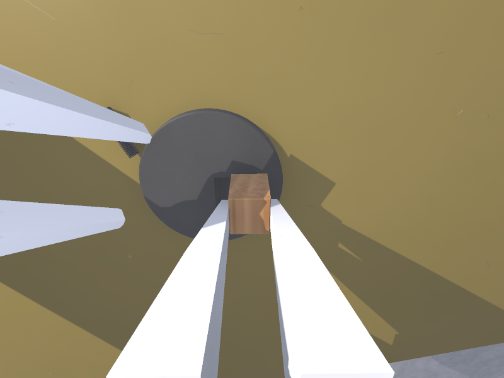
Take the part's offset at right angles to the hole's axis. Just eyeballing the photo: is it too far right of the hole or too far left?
It's too far right.
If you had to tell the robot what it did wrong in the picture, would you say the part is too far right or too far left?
I'd say it's too far right.
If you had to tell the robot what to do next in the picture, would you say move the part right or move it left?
I'd say move it left.
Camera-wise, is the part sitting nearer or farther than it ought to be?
nearer
